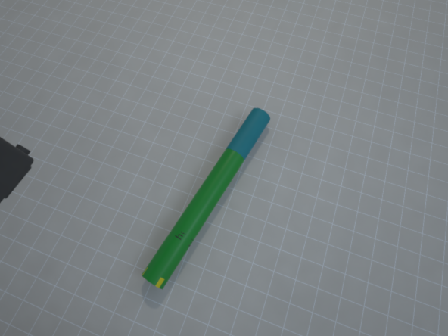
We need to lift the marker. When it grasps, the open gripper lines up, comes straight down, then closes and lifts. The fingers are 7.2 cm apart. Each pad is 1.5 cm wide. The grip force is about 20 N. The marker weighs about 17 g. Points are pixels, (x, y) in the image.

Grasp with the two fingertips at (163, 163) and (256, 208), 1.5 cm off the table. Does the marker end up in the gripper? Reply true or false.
false
